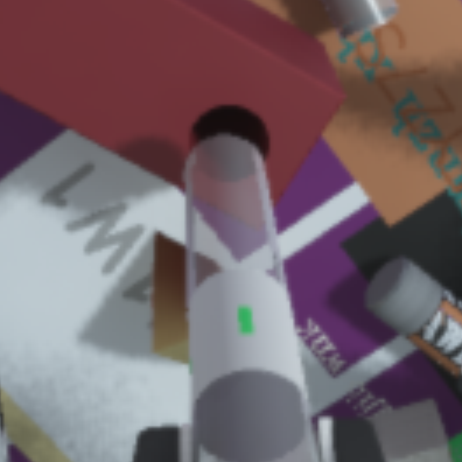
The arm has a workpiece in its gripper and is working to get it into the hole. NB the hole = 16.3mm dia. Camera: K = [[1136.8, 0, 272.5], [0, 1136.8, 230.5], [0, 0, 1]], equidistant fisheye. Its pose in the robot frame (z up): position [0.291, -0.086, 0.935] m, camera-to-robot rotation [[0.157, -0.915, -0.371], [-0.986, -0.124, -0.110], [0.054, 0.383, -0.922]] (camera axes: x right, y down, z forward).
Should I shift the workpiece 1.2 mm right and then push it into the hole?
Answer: Not yet. Swing the workpiece's rear end 4° closer to the camera, pivoting on its leading end. Then make that move, and guide it straight in.
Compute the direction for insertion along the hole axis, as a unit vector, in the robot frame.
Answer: [0.00, 0.00, -1.00]
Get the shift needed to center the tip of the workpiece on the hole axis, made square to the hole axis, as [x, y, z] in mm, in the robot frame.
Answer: [0.5, -1.1, 0.0]
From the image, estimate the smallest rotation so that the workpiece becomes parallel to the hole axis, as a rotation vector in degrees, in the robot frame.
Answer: [-2, 4, 0]
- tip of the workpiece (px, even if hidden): (224, 170)
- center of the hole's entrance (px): (229, 143)
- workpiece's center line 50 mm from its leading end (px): (238, 304)
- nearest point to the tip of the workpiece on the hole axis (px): (230, 168)
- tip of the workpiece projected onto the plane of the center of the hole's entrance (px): (223, 145)
